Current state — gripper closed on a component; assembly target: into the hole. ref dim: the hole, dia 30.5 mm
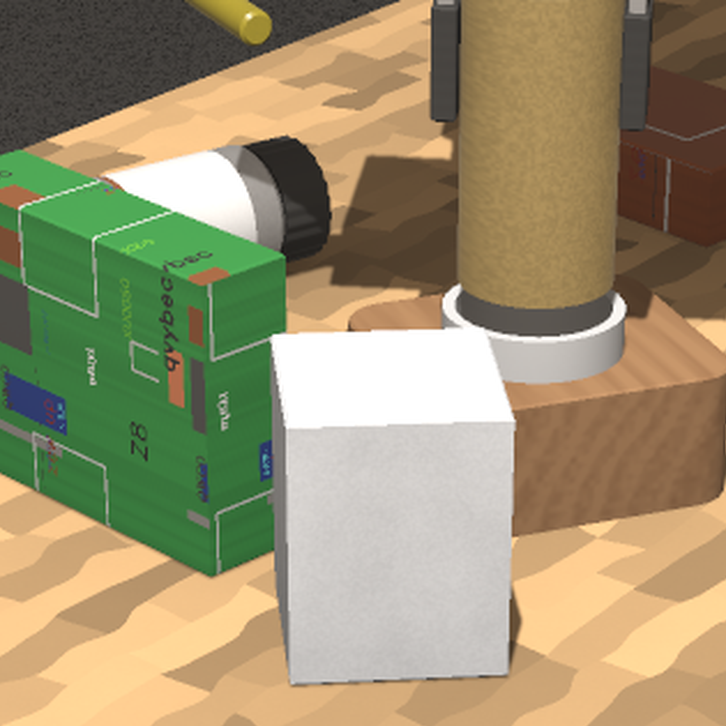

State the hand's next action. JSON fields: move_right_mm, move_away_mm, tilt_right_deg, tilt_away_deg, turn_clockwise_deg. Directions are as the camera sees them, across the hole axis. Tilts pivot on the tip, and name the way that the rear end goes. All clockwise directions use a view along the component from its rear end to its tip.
{"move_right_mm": -0.2, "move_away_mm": -0.2, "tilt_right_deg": 0, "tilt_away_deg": 0, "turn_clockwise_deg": 0}
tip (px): (535, 278)
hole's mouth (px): (533, 305)
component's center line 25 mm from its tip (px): (539, 151)
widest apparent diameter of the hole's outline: 158 px
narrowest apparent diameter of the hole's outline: 61 px
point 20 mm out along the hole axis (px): (536, 205)
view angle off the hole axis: 68°
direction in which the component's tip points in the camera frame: [-0.02, 0.84, 0.55]
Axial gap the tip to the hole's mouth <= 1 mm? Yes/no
no
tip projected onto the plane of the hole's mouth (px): (534, 305)
